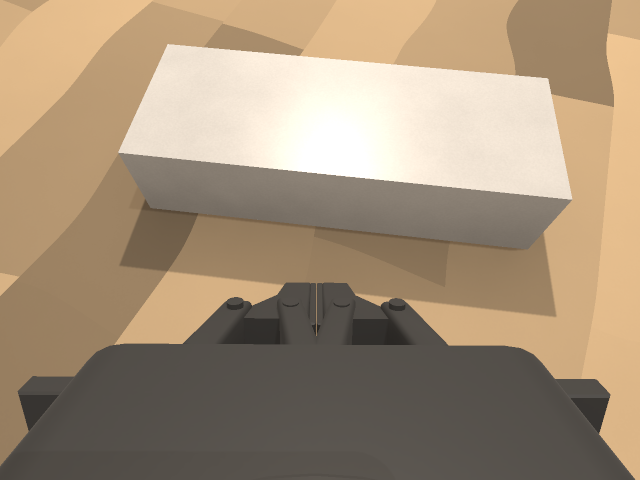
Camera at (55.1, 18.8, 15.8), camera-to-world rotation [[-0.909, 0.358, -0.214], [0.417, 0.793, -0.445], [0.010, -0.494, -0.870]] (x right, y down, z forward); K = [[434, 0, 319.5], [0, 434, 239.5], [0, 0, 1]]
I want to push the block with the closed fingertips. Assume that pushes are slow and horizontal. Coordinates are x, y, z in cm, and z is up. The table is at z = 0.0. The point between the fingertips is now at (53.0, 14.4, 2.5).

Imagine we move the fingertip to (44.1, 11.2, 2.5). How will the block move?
It slides, and turns counterclockwise by about 20° (seen from above).
